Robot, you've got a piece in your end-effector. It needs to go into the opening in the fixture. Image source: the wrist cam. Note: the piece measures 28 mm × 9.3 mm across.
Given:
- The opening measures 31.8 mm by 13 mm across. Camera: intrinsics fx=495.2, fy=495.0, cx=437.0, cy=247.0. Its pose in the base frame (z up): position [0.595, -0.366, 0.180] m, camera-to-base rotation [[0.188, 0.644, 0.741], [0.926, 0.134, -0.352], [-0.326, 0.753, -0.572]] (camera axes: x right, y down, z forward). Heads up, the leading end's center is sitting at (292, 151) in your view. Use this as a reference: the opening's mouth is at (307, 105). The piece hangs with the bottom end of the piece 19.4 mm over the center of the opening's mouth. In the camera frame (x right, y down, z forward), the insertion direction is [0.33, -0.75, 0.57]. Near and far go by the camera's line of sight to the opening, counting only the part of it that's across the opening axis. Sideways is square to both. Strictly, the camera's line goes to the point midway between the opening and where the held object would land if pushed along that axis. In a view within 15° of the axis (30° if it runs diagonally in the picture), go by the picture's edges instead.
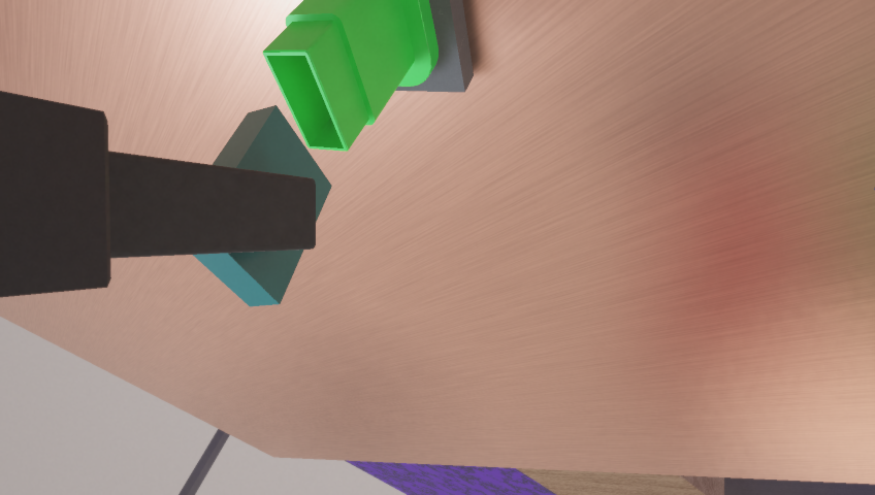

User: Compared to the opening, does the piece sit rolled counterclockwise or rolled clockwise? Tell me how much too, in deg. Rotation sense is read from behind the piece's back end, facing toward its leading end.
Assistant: Counterclockwise, 10 degrees

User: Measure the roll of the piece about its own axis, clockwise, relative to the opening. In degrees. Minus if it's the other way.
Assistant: -10

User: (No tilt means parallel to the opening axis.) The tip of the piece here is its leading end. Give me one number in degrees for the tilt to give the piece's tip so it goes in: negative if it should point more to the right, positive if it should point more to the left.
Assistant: -6°

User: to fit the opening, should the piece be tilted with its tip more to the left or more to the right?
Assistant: right

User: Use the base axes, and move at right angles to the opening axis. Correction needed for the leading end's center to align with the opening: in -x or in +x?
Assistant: -x

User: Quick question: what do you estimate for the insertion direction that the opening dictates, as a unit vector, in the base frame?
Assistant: [0.00, 0.00, -1.00]

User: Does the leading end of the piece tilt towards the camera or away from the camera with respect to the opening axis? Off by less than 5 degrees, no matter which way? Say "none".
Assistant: Away

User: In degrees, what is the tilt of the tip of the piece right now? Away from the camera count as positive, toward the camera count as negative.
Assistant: +8°

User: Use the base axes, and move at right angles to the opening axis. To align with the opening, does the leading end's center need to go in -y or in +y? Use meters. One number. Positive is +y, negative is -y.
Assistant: -0.0055

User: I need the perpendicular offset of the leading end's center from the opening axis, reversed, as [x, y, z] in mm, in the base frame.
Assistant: [-1.2, -5.5, 0.0]

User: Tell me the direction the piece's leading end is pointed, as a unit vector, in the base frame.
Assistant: [0.01, -0.17, -0.99]
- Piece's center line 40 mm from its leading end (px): (229, 265)
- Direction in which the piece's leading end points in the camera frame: [0.17, -0.76, 0.63]
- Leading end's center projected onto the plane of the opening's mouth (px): (324, 109)
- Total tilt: 10 degrees
